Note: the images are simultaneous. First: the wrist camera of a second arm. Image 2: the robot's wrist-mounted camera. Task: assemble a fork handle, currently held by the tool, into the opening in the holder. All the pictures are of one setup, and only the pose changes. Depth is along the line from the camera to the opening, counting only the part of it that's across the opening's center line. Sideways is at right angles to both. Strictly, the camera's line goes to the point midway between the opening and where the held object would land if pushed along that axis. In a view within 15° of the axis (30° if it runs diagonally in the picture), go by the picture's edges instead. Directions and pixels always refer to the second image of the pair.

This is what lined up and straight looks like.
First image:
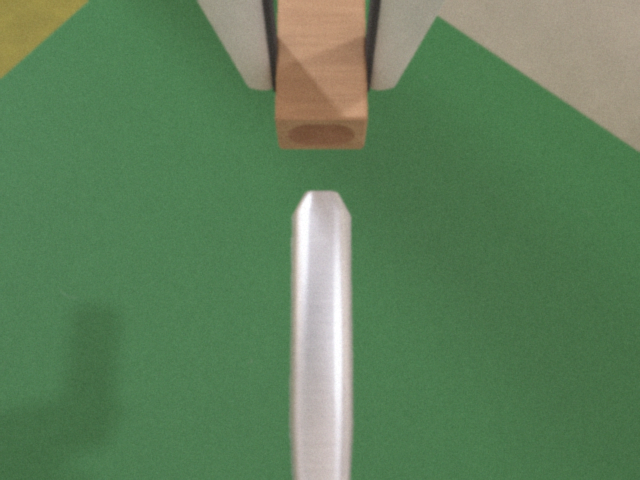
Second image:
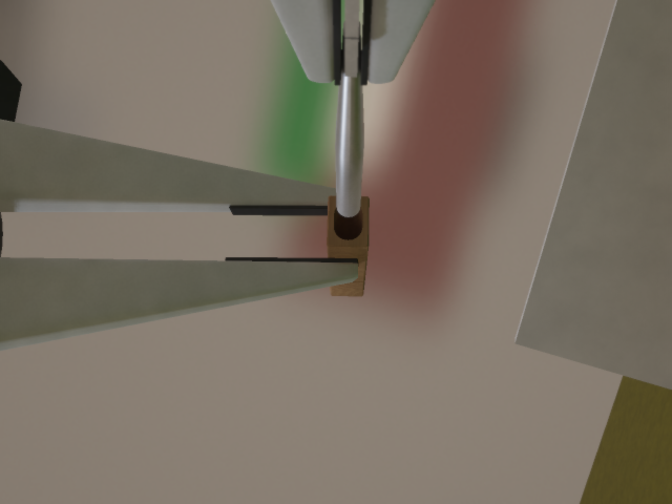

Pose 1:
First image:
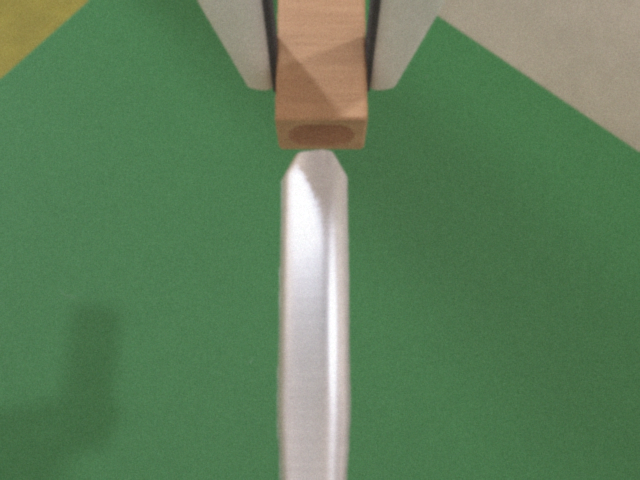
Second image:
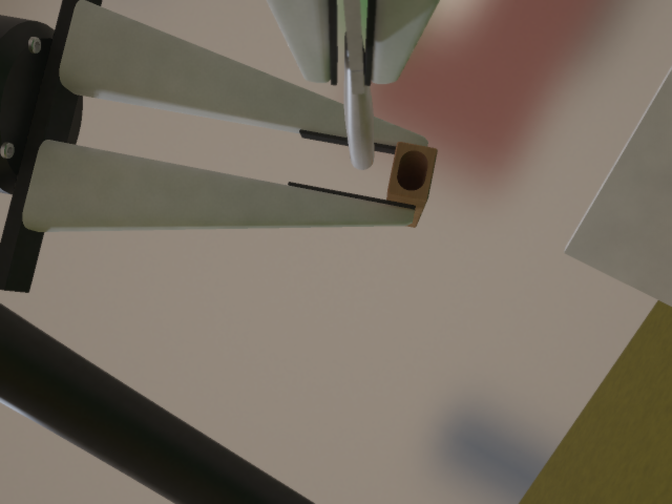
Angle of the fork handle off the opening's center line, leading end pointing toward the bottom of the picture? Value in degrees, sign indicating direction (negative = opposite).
0

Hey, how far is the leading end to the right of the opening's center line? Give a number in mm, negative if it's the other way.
-14.6

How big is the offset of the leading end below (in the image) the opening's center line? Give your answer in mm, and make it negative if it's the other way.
-1.9

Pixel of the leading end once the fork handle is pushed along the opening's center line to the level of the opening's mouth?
[362, 164]

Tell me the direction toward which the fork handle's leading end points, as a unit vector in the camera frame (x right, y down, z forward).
[0.05, 0.11, 0.99]

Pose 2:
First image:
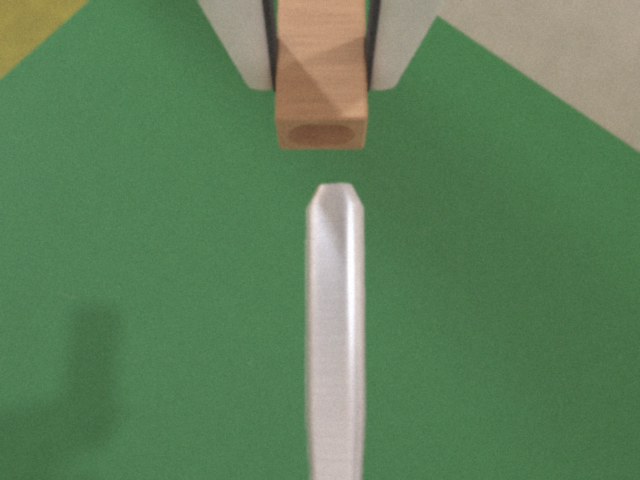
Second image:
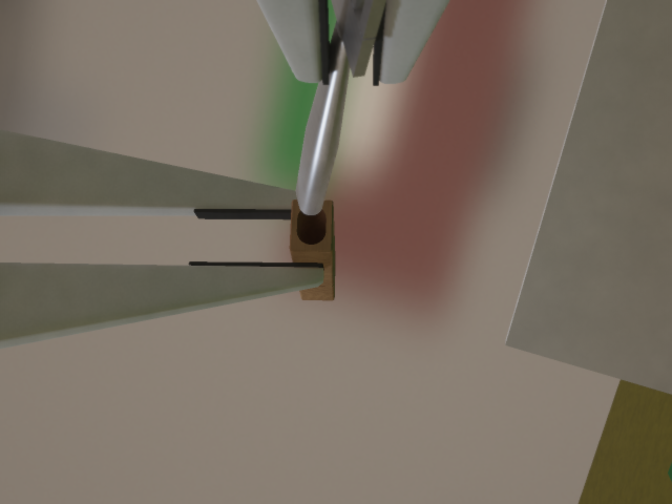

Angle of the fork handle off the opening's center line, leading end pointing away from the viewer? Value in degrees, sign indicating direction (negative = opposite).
1

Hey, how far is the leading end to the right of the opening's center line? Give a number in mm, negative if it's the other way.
-0.3

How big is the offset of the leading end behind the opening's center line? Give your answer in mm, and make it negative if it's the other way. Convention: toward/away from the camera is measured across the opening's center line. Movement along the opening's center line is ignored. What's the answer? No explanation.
2.4

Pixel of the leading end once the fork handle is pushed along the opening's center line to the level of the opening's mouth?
[309, 217]

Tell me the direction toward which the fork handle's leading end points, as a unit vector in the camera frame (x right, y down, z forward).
[-0.12, 0.31, 0.94]

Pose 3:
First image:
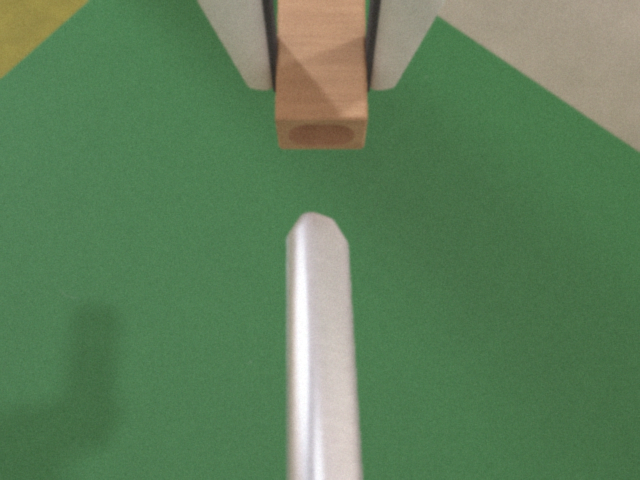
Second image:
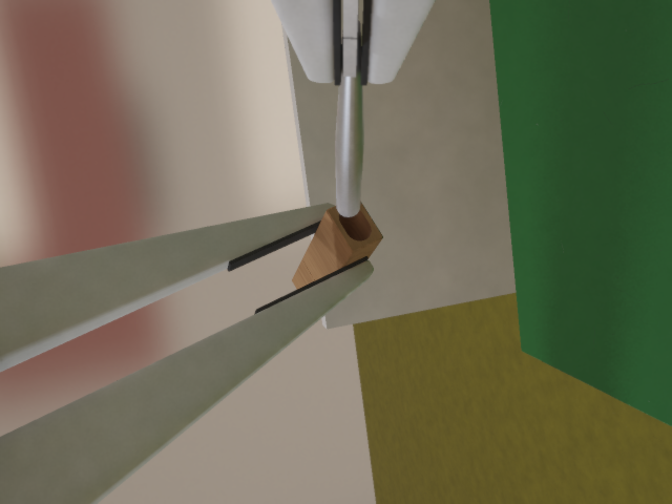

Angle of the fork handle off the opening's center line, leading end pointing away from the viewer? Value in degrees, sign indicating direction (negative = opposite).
13

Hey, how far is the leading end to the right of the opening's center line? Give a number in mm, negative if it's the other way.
-4.3

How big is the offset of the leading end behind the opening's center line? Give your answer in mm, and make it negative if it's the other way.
-8.2

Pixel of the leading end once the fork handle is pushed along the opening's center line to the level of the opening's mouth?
[331, 236]

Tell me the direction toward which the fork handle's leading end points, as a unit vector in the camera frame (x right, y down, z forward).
[0.01, 0.32, 0.95]

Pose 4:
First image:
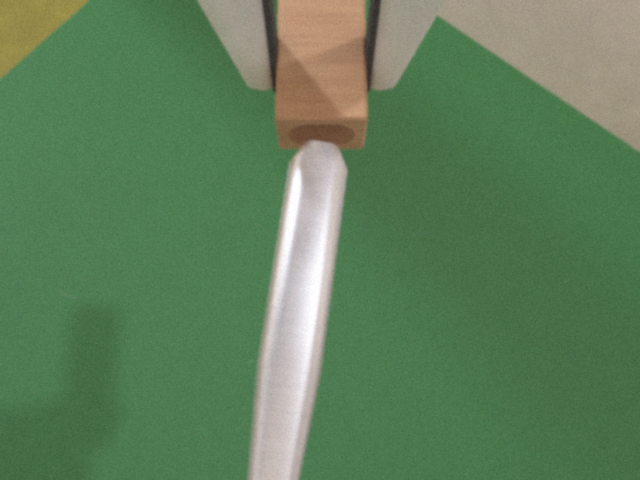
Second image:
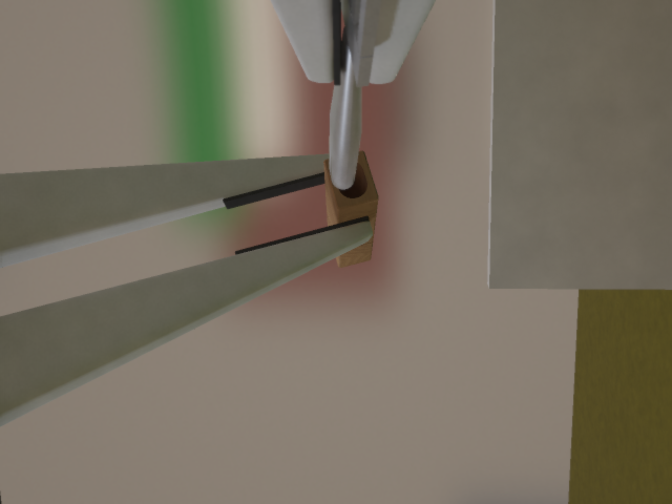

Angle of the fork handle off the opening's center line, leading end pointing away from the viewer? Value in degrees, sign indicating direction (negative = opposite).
7

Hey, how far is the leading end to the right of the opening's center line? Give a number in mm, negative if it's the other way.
-2.7

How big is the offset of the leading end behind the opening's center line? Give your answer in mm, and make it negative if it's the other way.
-0.8

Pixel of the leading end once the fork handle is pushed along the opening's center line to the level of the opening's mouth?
[341, 181]

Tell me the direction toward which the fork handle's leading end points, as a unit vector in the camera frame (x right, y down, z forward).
[-0.02, 0.19, 0.98]

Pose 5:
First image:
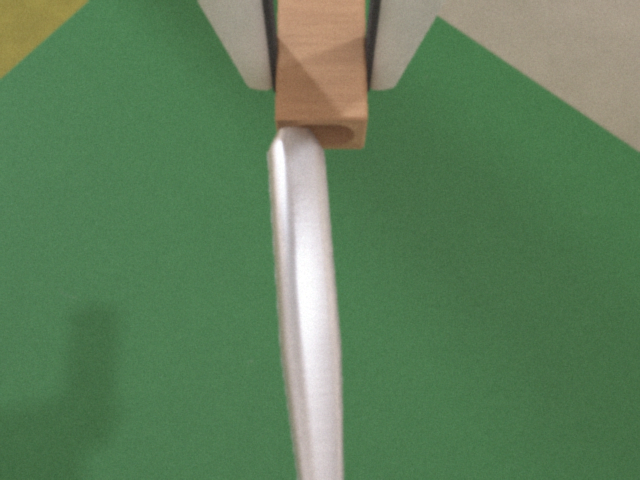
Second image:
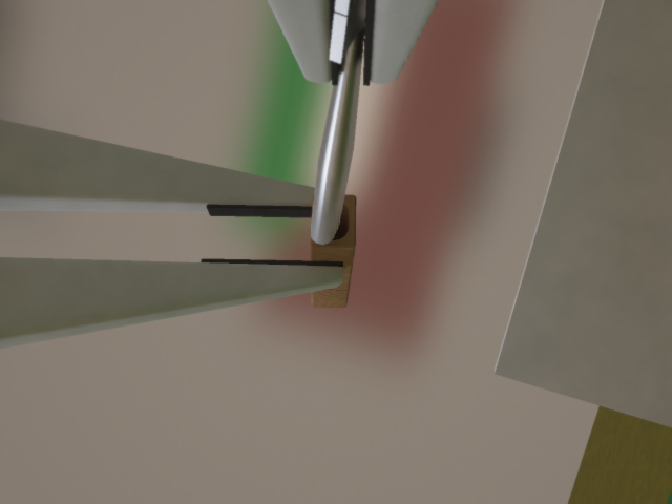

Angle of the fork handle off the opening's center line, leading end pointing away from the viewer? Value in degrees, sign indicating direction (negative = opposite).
-5

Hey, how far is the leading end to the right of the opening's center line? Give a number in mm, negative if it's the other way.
-2.5

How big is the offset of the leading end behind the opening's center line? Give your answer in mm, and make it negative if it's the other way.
-4.8

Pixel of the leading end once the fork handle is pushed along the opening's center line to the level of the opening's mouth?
[323, 235]

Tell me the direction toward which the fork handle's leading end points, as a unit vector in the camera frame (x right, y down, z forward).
[-0.09, 0.44, 0.89]
